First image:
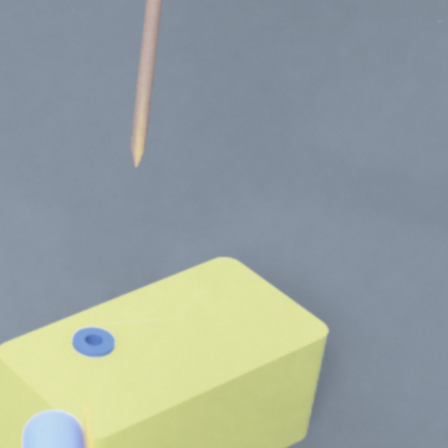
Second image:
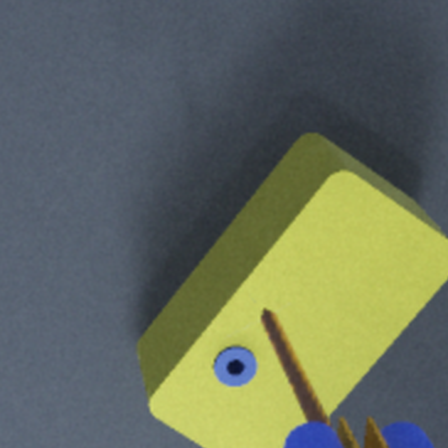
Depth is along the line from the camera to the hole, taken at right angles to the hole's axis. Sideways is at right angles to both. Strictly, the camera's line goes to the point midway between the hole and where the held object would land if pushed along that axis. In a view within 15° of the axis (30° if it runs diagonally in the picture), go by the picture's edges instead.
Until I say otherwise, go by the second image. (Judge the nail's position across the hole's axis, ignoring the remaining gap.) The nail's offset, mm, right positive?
9.2 mm
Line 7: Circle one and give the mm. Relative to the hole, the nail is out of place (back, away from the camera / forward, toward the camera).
Forward, toward the camera, 22.5 mm
